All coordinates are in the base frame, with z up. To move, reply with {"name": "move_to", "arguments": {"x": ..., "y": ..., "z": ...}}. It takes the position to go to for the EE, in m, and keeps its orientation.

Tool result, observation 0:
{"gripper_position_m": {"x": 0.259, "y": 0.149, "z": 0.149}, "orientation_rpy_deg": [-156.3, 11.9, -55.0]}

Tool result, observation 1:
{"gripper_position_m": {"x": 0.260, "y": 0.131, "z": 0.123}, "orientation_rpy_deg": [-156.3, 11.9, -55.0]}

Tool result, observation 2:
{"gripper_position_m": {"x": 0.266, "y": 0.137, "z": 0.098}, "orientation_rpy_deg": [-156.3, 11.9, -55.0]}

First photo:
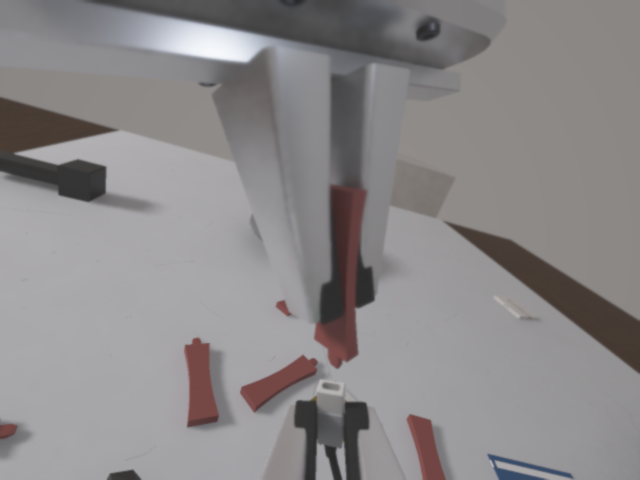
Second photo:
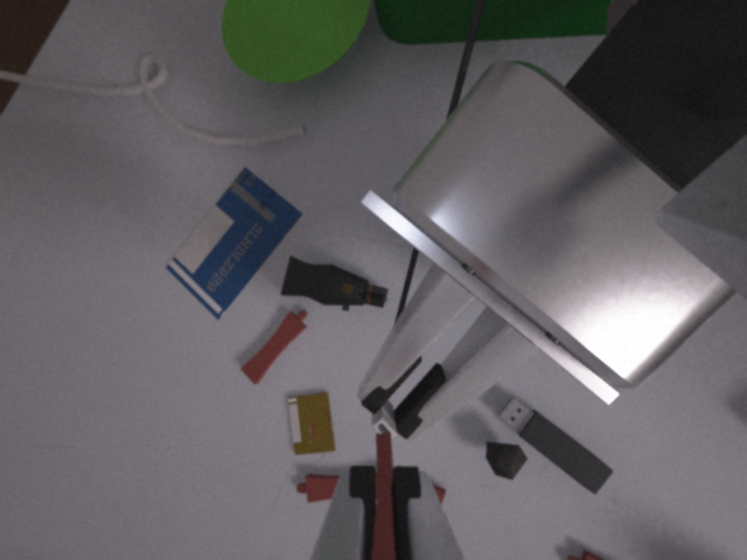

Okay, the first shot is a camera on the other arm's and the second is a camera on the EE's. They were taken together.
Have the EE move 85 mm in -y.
{"name": "move_to", "arguments": {"x": 0.266, "y": 0.052, "z": 0.098}}
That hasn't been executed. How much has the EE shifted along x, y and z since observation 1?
{"x": 0.006, "y": 0.006, "z": -0.025}
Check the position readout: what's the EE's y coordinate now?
0.137
